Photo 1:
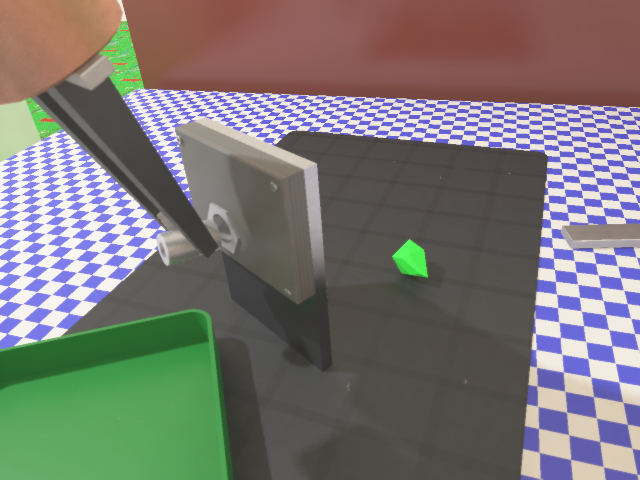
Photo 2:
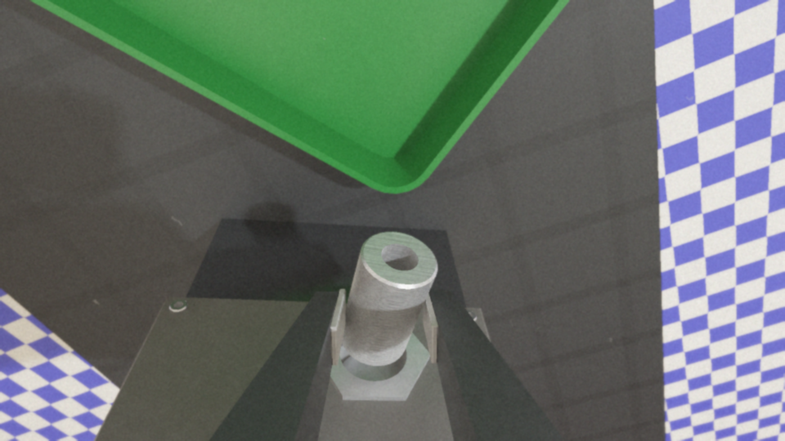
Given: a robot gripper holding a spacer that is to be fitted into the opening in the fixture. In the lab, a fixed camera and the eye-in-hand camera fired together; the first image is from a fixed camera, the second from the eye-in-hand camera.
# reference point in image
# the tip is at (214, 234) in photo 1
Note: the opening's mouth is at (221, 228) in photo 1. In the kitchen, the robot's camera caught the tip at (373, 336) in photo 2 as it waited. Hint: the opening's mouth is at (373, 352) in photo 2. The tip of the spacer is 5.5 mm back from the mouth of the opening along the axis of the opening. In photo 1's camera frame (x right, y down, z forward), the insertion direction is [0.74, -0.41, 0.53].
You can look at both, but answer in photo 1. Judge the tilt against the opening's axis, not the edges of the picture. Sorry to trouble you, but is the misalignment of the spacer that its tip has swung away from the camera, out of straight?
No
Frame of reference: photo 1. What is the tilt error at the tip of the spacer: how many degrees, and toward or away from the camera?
3° toward the camera
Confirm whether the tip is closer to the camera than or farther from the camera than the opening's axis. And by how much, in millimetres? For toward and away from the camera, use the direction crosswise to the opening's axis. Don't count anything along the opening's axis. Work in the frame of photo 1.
farther, 0.2 mm
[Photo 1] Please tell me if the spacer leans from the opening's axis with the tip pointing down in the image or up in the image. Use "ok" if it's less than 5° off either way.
down
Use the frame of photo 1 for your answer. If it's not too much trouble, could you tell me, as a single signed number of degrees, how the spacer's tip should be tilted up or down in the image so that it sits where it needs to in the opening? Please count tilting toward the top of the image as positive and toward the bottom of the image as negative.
+8°
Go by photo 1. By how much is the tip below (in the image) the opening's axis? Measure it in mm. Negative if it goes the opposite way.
1.1
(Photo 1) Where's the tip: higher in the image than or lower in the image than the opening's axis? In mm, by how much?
lower, 1.1 mm
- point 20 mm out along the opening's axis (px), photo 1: (191, 243)
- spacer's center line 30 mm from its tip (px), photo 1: (163, 250)
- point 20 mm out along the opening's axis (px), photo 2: (379, 299)
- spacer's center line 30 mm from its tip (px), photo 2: (399, 258)
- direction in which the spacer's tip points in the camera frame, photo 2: [-0.23, 0.76, 0.61]
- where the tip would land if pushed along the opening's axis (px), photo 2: (372, 349)
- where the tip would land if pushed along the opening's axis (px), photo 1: (222, 230)
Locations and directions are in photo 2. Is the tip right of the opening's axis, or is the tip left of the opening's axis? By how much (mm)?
left, 0.5 mm
